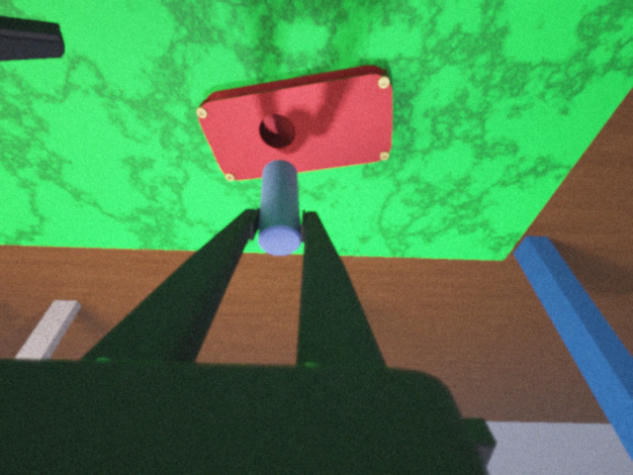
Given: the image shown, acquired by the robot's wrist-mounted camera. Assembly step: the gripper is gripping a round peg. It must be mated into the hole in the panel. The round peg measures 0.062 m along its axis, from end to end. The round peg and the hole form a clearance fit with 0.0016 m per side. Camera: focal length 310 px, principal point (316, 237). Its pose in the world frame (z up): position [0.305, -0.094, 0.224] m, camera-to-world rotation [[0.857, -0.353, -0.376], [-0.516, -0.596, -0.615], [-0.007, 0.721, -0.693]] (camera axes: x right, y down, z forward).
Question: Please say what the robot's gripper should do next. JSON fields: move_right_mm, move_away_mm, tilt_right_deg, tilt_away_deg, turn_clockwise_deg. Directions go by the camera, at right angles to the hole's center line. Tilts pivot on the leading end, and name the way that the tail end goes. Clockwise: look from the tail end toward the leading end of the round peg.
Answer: {"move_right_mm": -6.6, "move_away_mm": -11.3, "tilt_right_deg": -5, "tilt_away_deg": 1, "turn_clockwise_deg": 0}
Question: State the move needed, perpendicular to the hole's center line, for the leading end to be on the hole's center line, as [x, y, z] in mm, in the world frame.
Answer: [3.2, 12.7, 0.0]
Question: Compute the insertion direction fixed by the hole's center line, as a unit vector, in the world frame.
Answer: [0.00, 0.00, -1.00]
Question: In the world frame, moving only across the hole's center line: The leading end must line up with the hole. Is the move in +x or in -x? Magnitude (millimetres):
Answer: +x, 3.2 mm
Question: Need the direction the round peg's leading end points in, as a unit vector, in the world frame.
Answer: [-0.07, 0.05, -1.00]
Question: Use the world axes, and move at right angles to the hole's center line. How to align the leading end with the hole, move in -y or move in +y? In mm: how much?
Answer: +y, 12.7 mm
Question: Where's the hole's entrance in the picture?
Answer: (277, 132)
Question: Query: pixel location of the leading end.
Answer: (280, 173)
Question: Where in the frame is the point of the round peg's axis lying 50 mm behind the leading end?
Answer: (280, 226)
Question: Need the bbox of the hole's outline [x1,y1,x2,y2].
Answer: [258, 114, 295, 148]
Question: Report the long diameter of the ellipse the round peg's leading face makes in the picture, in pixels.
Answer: 31 px
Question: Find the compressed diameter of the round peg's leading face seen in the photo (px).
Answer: 26 px
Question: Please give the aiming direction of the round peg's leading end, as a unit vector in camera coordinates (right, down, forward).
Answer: [-0.08, -0.73, 0.68]
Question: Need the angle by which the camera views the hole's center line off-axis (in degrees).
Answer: 28°
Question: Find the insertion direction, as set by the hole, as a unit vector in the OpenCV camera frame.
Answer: [0.01, -0.72, 0.69]
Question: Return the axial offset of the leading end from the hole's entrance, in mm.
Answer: 32.3 mm
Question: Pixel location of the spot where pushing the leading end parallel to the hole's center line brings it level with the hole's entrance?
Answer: (284, 148)
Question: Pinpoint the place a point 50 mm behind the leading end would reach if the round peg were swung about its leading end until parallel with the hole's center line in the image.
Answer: (272, 226)
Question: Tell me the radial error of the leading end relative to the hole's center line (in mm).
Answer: 13.1 mm
